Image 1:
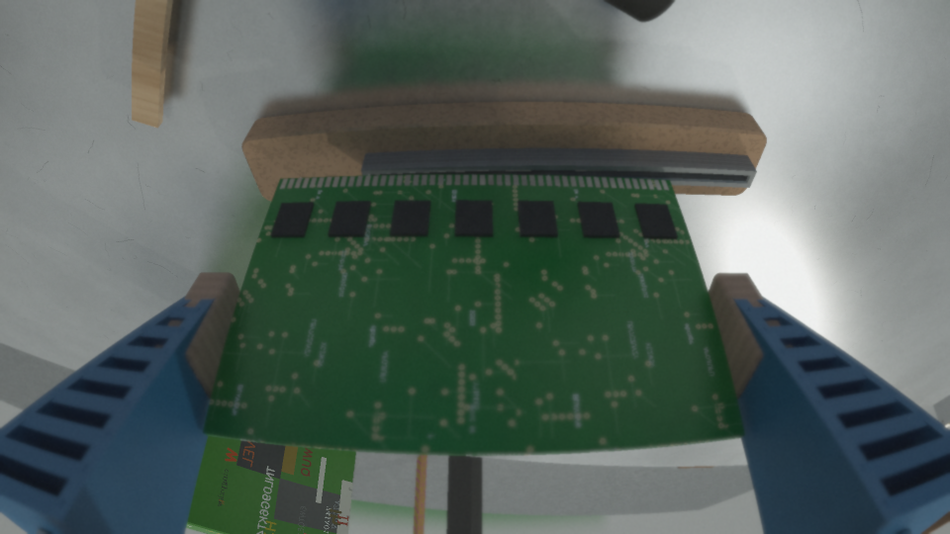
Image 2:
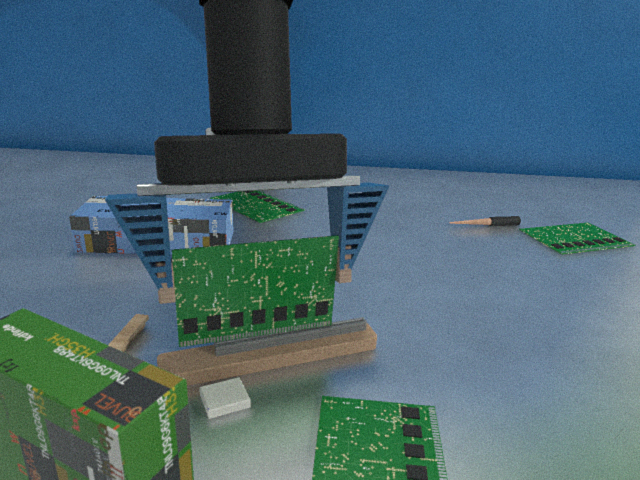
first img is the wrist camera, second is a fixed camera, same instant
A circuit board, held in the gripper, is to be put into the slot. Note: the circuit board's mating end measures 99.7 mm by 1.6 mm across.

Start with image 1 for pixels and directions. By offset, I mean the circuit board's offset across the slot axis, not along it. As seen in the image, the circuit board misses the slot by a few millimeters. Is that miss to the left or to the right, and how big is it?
To the left, 23.6 mm
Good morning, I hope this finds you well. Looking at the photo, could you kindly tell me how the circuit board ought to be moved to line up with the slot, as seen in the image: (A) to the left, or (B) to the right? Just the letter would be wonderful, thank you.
B
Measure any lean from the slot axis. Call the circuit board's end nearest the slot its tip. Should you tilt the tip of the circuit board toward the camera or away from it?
away
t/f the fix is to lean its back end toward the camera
true
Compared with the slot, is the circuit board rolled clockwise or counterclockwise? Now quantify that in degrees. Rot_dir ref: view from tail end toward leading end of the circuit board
Clockwise, 2 degrees
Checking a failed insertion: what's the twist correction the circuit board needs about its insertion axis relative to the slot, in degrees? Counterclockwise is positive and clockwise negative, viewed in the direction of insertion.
2°
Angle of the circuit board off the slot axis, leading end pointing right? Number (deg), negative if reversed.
0
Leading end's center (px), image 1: [475, 176]
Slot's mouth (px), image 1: [570, 174]
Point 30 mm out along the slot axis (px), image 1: [589, 269]
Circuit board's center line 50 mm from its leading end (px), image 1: [474, 365]
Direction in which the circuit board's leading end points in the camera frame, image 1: [0.00, -0.80, 0.60]
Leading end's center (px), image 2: [258, 335]
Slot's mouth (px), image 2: [294, 331]
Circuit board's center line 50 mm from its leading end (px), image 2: [259, 267]
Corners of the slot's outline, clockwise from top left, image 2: [221, 342], [359, 319], [360, 321], [221, 344]
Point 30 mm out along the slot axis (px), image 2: [295, 291]
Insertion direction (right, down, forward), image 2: [-0.05, 0.91, 0.40]
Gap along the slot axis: 1.2 mm
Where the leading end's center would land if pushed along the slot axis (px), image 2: [258, 336]
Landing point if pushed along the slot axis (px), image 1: [475, 173]
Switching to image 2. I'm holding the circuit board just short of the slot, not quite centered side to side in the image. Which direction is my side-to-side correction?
Rightward.
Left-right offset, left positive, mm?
23.0 mm
